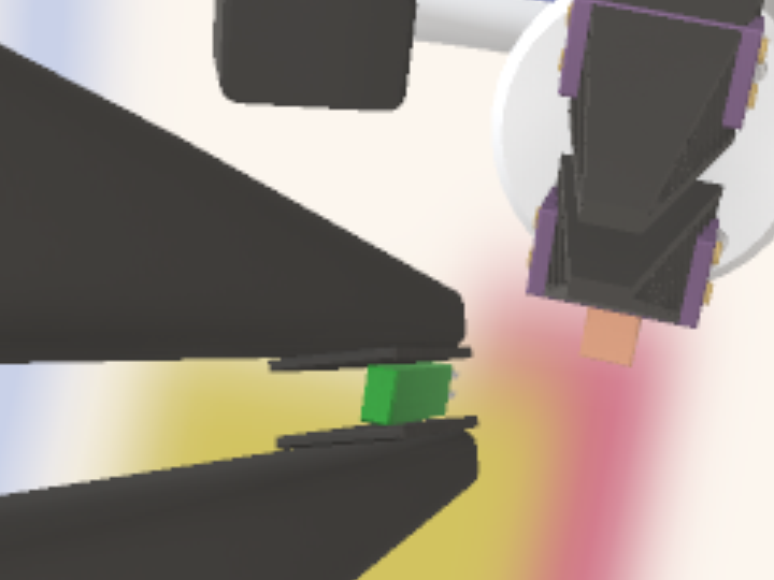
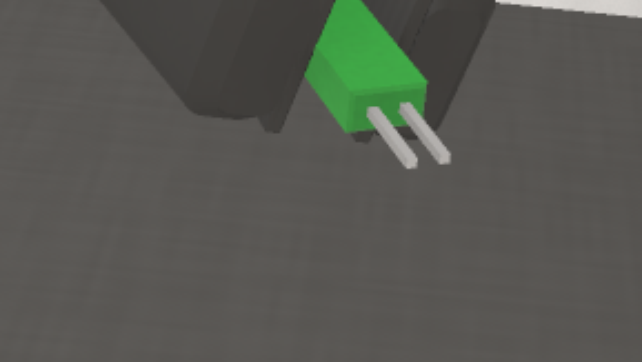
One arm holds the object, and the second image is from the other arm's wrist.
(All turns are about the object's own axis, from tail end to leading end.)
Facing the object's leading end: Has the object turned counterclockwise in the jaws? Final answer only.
yes

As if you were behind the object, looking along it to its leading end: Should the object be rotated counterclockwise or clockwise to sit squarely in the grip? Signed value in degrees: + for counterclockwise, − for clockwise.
15
